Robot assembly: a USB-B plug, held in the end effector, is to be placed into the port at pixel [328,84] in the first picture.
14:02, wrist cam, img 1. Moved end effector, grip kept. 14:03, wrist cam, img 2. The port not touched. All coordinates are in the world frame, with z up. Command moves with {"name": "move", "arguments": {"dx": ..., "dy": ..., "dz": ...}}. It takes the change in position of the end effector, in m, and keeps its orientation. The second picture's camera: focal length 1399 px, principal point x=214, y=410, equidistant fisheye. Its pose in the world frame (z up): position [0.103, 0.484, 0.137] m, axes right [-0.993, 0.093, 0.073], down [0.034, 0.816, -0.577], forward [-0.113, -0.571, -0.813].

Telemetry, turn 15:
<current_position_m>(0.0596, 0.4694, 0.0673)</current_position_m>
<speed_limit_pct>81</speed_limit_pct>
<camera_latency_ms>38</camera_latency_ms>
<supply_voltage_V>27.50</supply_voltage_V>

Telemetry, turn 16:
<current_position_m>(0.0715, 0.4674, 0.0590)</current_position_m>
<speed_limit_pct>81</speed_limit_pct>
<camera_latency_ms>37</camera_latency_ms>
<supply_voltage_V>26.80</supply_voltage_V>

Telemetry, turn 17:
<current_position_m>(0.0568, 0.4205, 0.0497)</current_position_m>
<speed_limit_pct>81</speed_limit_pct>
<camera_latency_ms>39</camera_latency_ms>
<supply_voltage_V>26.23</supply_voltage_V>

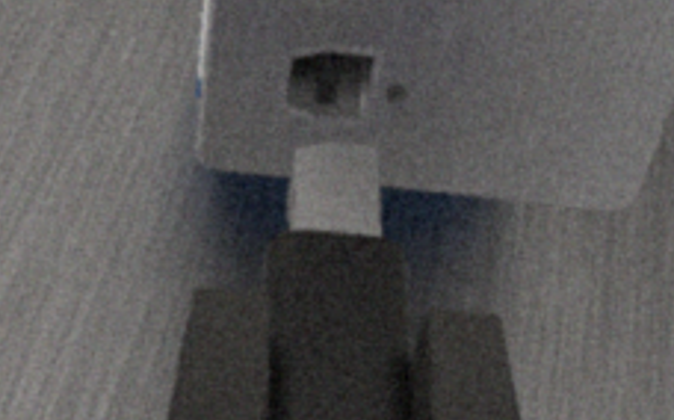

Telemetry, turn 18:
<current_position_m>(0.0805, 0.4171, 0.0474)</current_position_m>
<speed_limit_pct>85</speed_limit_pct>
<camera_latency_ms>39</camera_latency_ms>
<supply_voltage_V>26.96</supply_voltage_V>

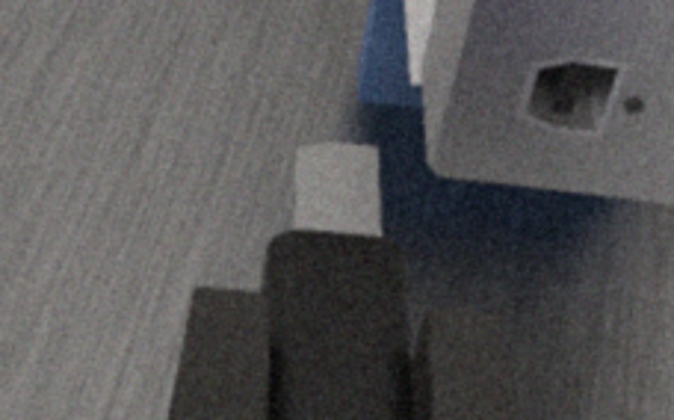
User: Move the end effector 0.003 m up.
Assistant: {"name": "move", "arguments": {"dx": 0.0000, "dy": 0.0000, "dz": 0.0030}}

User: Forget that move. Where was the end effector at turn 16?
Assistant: (0.0715, 0.4674, 0.0590)

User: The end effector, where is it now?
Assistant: (0.0805, 0.4171, 0.0474)
